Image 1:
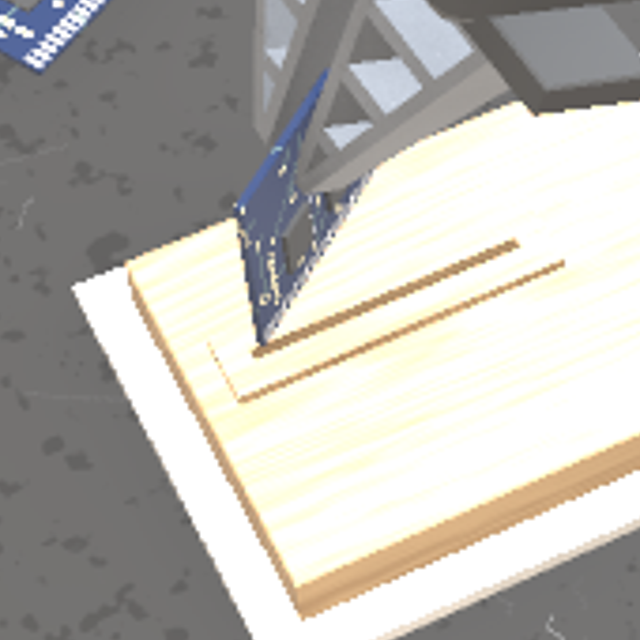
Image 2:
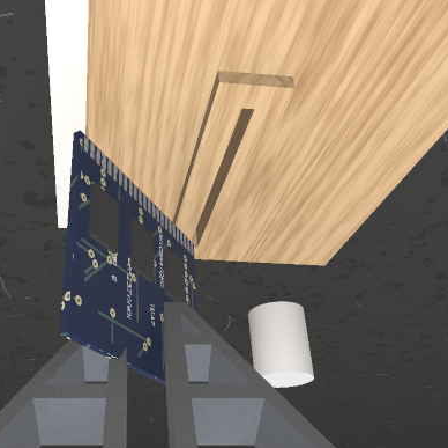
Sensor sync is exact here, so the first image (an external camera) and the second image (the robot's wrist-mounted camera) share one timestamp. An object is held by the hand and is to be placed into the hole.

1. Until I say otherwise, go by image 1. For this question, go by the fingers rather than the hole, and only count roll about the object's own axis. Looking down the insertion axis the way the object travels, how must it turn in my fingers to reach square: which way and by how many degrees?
Clockwise, 31 degrees
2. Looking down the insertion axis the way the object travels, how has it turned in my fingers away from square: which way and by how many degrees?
Counterclockwise, 31 degrees
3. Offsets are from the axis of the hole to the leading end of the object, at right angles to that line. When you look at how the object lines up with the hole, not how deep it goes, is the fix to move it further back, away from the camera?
No
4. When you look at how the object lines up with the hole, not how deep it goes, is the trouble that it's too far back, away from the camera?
Yes
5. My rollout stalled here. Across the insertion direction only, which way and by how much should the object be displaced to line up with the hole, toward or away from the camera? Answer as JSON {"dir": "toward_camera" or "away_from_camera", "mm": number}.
{"dir": "toward_camera", "mm": 14}
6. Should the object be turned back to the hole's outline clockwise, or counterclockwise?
clockwise
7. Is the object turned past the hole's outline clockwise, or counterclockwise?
counterclockwise
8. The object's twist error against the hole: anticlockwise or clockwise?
The twist error is anticlockwise.
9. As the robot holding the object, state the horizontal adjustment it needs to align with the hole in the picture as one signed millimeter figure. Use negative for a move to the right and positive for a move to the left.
-8 mm
